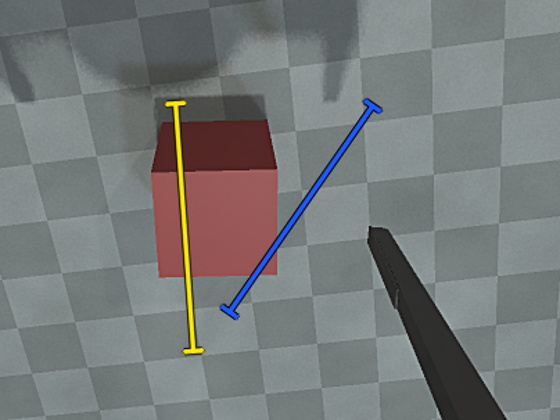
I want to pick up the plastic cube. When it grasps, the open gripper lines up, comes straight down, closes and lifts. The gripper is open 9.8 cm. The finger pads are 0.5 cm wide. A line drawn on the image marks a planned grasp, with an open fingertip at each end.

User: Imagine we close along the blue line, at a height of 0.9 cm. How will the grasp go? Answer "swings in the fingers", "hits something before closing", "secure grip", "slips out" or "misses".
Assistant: misses
